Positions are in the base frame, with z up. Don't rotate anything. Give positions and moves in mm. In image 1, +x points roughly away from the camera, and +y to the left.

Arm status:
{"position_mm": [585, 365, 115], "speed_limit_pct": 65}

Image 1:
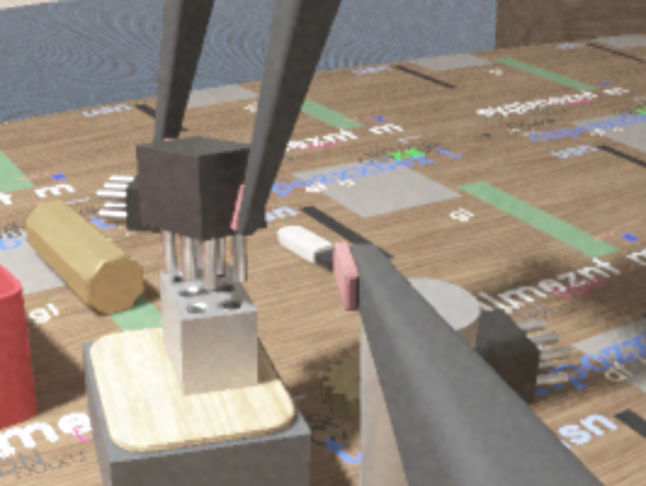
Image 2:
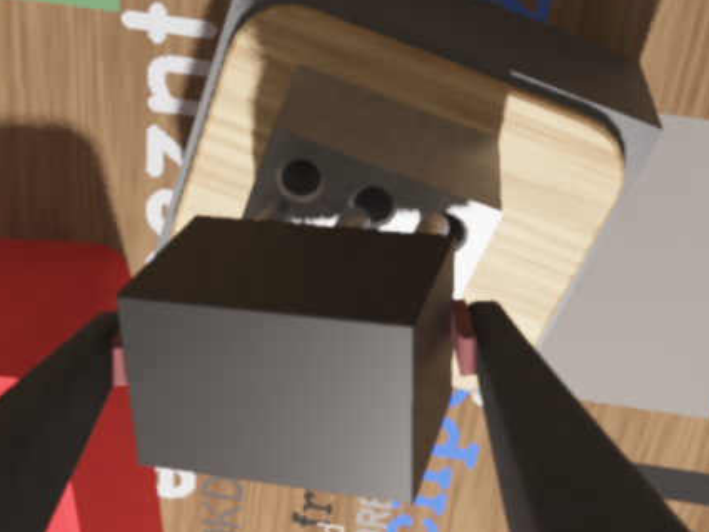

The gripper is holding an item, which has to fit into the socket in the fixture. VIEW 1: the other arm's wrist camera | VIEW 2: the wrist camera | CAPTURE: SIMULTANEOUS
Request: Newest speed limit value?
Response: 65%
